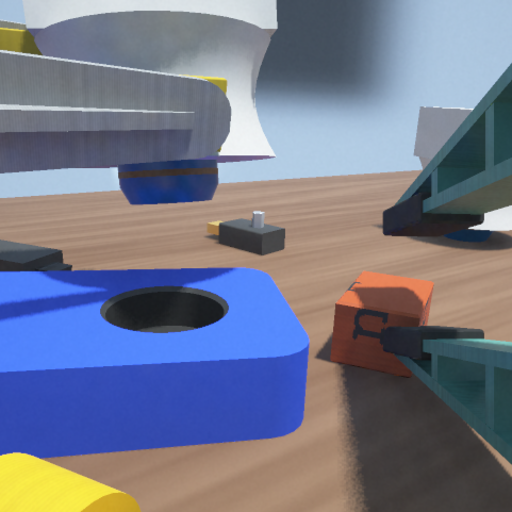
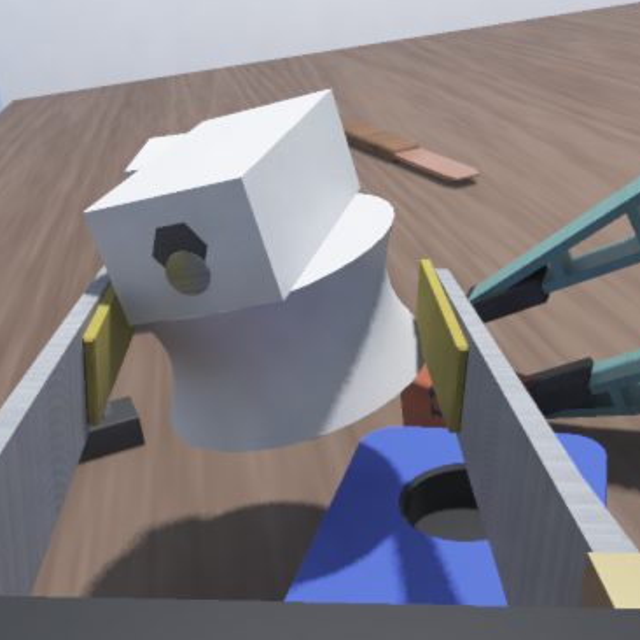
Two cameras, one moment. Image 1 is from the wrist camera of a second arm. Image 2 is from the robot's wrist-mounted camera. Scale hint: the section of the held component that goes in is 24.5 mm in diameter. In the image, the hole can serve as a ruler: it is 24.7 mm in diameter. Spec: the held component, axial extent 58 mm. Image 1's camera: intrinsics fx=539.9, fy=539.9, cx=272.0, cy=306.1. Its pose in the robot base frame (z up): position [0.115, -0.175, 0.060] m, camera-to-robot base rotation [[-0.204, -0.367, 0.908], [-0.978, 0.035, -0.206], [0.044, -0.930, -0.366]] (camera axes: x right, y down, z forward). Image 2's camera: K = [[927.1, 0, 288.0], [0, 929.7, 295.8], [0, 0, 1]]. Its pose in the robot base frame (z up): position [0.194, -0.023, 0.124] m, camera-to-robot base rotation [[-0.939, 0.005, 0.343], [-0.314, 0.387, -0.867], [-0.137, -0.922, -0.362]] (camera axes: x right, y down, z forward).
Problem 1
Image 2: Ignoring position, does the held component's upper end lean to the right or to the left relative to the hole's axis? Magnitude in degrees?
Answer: Left, 10°

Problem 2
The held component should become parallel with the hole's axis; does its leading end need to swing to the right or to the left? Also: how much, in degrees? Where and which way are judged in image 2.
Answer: Left, 10°

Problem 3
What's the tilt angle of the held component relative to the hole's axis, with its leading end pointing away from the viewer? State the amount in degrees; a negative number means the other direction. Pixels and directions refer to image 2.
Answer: 1

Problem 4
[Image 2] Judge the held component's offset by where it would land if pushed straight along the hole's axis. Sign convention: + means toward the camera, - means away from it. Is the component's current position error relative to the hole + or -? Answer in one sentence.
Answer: The error is -.

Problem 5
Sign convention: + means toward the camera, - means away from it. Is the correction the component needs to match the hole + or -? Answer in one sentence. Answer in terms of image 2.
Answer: The correction is +.

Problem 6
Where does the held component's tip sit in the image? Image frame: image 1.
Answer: [171, 201]

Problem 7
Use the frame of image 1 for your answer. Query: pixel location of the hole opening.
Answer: [165, 307]

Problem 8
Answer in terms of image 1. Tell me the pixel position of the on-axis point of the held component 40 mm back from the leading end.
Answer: [155, 29]

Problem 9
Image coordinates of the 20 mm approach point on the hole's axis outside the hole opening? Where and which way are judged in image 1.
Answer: [162, 213]

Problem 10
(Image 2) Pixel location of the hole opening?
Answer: [466, 499]

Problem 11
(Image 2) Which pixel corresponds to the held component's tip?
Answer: [312, 413]

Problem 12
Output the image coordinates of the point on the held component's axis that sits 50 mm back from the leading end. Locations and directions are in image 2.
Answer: [232, 184]

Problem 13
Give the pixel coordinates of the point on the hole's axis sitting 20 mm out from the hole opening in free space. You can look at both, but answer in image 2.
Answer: [459, 409]

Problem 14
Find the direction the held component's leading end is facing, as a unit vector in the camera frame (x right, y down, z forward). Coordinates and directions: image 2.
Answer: [0.30, 0.88, 0.36]

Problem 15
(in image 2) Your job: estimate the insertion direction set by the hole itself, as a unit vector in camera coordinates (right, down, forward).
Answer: [0.14, 0.92, 0.36]

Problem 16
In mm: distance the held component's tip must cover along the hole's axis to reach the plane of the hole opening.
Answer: 16 mm

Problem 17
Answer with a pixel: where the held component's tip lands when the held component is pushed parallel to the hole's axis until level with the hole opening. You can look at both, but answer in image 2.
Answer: [322, 481]

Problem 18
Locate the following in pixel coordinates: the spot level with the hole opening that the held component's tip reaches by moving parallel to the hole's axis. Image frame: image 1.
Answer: [173, 264]

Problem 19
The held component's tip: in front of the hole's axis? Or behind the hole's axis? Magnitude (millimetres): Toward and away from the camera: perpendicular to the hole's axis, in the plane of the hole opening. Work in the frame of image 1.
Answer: Behind, 31 mm

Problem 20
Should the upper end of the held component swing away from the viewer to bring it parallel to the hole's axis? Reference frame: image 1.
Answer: No
